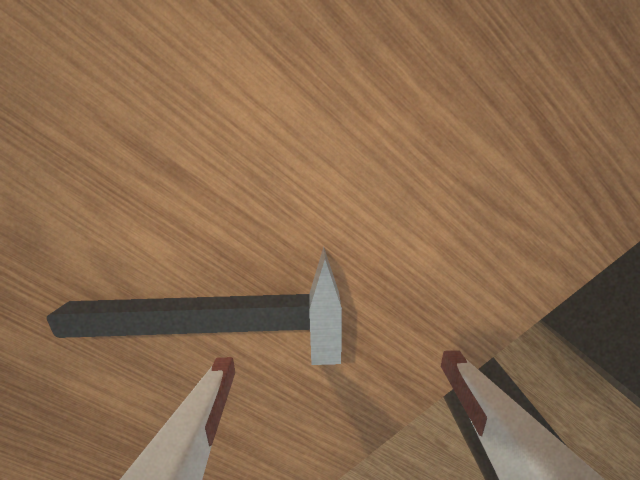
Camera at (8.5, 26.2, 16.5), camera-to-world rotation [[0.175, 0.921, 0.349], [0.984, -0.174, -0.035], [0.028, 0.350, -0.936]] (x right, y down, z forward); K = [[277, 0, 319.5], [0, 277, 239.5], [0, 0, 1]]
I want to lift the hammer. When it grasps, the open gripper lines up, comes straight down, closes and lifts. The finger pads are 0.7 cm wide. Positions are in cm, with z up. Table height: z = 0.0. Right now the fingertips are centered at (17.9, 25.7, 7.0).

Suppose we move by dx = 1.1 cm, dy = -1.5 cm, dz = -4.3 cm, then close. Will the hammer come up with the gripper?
No.

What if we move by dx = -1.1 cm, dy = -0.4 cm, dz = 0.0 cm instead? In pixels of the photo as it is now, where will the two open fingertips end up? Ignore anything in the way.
(217, 346) and (431, 339)

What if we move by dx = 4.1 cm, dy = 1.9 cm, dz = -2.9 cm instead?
(298, 374) and (453, 369)

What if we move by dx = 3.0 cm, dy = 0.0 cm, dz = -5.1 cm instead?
(268, 338) and (408, 334)

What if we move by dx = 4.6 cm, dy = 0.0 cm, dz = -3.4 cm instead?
(270, 379) and (419, 375)
